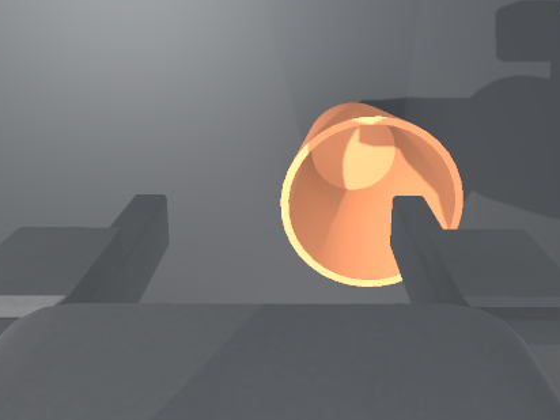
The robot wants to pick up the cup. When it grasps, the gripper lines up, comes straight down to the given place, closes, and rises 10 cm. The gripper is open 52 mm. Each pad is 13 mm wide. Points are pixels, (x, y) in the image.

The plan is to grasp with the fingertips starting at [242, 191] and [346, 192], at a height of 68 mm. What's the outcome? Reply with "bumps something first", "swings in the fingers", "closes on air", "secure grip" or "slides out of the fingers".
secure grip
